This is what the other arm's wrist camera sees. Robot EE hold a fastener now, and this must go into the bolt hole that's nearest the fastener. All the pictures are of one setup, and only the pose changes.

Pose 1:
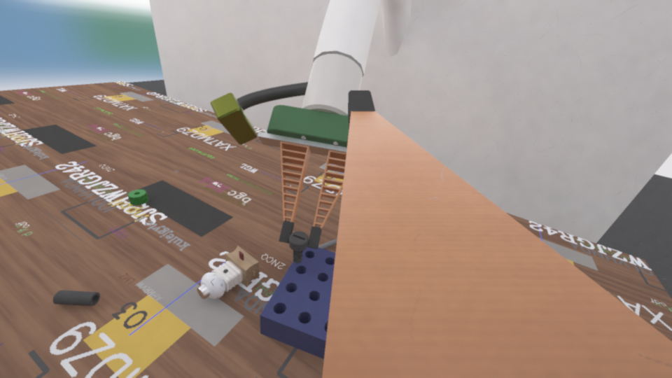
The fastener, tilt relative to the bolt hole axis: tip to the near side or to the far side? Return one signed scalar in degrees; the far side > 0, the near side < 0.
2
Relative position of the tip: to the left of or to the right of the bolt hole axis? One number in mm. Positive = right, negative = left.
-5
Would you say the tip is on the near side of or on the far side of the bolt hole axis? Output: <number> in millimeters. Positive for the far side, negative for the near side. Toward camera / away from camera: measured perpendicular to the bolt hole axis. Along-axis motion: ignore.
2
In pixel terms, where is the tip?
(297, 260)
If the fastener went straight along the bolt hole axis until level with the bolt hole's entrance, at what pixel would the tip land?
(296, 268)
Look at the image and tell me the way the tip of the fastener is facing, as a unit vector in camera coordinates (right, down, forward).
[-0.12, 0.83, 0.55]
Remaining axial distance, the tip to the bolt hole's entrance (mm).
12 mm

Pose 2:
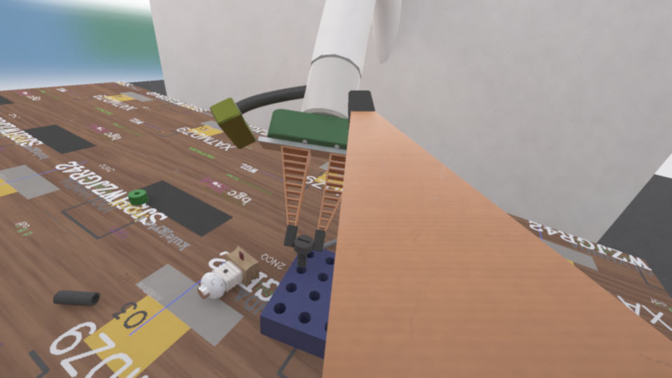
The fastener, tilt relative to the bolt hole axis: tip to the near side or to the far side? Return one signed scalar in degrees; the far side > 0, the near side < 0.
0
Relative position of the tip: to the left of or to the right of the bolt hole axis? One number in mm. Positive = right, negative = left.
0
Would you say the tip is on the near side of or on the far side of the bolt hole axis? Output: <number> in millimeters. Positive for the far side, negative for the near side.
0
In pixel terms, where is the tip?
(301, 264)
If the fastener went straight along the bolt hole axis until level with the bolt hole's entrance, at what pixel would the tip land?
(301, 269)
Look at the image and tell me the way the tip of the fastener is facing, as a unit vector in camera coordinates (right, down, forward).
[-0.12, 0.85, 0.51]
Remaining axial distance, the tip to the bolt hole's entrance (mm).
9 mm

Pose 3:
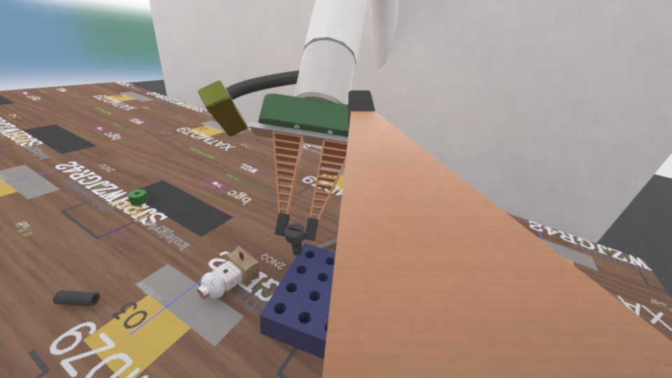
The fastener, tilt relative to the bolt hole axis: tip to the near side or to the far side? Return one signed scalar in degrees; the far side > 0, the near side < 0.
5
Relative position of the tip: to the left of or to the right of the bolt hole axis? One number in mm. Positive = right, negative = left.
-5
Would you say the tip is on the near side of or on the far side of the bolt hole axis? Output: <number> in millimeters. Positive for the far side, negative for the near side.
1
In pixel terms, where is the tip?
(297, 252)
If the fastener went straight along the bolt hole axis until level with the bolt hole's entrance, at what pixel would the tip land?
(296, 269)
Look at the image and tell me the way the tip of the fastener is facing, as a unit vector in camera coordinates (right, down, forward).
[0.02, 0.81, 0.59]
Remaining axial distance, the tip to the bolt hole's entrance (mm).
24 mm

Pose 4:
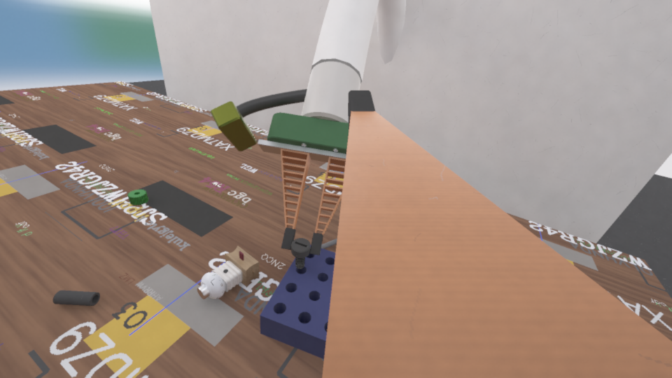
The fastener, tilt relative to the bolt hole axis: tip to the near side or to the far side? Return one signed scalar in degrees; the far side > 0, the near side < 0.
6
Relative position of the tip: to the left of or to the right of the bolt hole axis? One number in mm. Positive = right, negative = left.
-2
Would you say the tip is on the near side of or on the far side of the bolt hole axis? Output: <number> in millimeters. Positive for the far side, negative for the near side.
2
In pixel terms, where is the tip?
(300, 265)
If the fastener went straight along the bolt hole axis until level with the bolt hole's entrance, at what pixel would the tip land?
(299, 268)
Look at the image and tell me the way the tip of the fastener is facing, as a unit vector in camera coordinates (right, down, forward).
[-0.10, 0.80, 0.59]
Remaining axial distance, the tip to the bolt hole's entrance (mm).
5 mm

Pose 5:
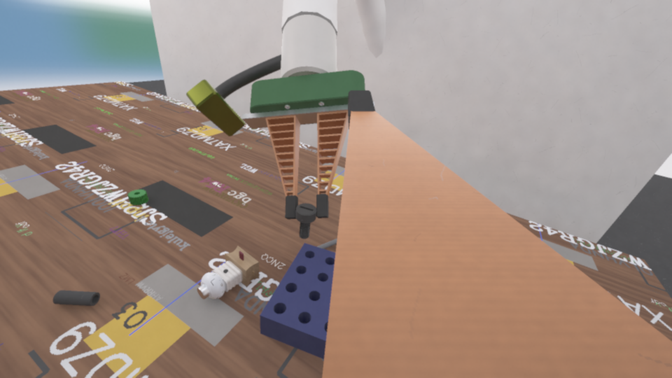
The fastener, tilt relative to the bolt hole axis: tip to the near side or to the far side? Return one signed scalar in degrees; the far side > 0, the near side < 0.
0
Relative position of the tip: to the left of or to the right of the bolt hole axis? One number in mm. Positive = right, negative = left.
0
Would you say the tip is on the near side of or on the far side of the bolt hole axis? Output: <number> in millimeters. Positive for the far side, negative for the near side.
-1
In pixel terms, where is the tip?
(304, 235)
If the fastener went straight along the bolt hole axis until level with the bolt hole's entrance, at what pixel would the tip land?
(301, 270)
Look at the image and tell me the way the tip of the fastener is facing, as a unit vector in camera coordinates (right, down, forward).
[-0.12, 0.85, 0.51]
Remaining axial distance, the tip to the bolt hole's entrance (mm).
48 mm

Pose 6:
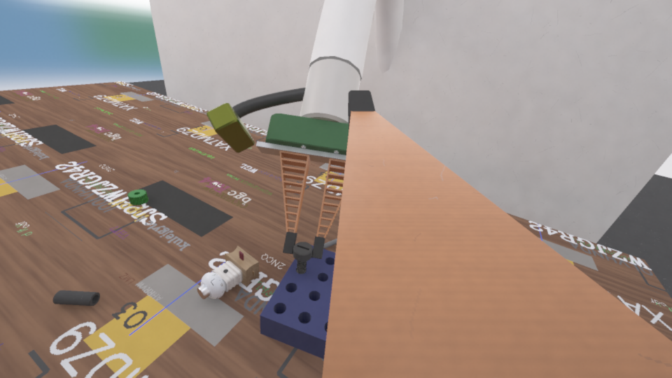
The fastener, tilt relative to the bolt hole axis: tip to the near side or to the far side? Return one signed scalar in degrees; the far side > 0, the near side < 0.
0
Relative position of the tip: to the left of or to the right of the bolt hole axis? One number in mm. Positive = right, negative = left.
0
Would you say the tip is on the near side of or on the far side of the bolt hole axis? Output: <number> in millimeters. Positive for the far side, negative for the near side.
-4
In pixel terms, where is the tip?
(301, 270)
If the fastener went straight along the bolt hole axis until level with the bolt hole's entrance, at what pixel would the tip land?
(300, 272)
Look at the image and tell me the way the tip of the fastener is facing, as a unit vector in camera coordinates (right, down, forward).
[-0.12, 0.85, 0.51]
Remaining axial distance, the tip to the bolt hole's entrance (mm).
3 mm

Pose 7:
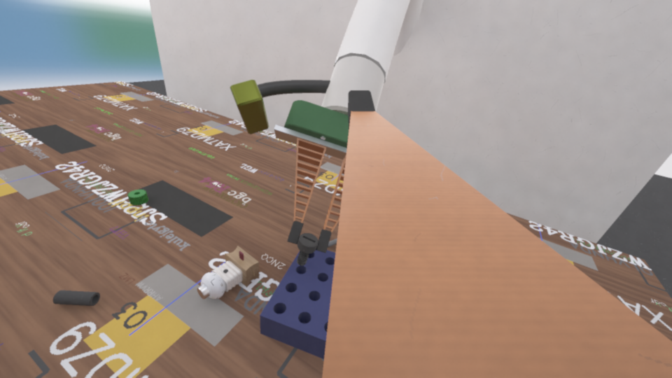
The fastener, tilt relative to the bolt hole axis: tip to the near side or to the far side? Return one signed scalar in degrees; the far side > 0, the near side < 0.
1
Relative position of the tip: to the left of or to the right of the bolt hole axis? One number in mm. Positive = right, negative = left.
-1
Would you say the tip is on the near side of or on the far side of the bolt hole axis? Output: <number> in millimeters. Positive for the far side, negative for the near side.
-4
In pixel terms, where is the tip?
(301, 262)
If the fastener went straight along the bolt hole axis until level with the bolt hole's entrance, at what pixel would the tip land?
(300, 272)
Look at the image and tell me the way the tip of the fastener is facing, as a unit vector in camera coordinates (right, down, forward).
[-0.29, 0.81, 0.50]
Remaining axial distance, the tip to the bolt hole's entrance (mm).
16 mm

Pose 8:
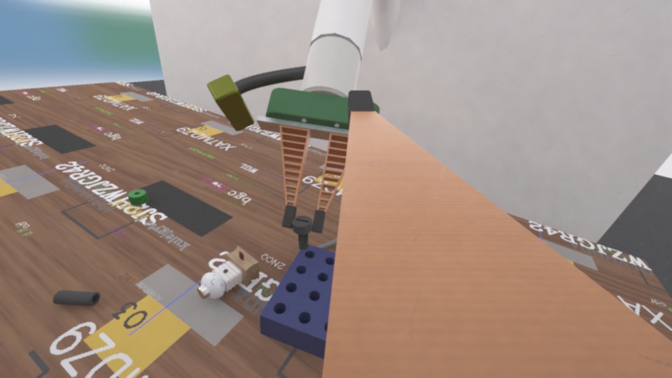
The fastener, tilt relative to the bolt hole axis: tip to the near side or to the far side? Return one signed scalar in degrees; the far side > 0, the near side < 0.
-3
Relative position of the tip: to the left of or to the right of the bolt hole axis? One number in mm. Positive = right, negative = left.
0
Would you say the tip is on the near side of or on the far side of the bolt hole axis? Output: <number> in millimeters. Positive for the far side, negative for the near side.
2
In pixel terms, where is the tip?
(303, 247)
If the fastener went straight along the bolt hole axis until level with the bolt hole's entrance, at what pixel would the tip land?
(301, 268)
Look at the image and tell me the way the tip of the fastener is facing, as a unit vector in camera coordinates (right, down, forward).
[-0.01, 0.88, 0.47]
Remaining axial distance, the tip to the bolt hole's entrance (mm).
30 mm
